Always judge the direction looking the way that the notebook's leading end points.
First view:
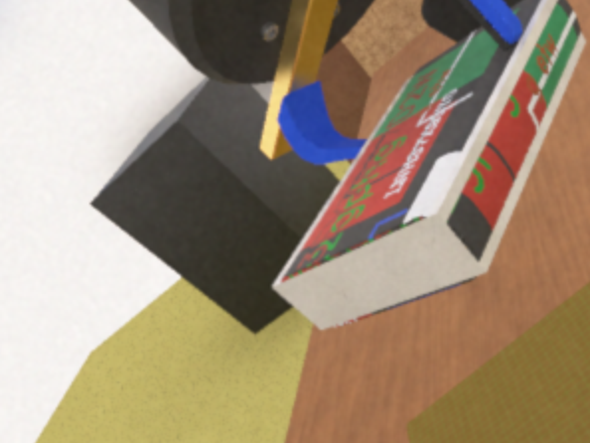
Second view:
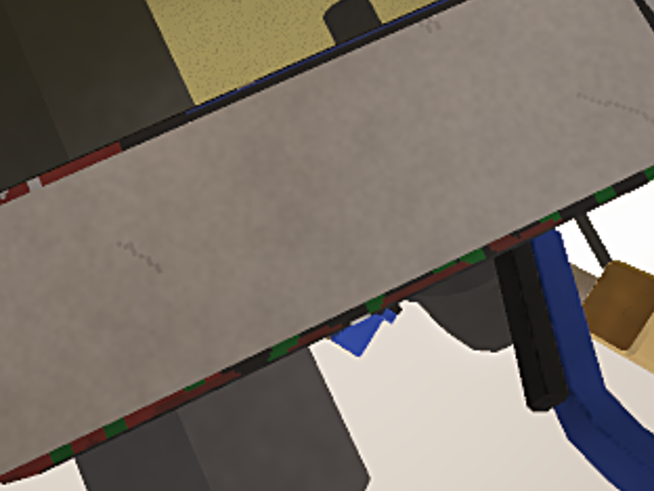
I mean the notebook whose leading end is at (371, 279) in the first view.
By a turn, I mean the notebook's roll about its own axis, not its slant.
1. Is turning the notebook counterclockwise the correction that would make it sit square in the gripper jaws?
No
